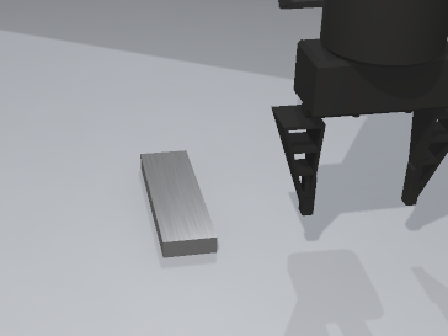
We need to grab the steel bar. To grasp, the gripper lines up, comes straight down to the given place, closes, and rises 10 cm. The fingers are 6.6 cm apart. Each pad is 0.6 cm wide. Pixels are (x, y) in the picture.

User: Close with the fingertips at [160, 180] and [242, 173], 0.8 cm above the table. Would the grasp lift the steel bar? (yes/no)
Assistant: no
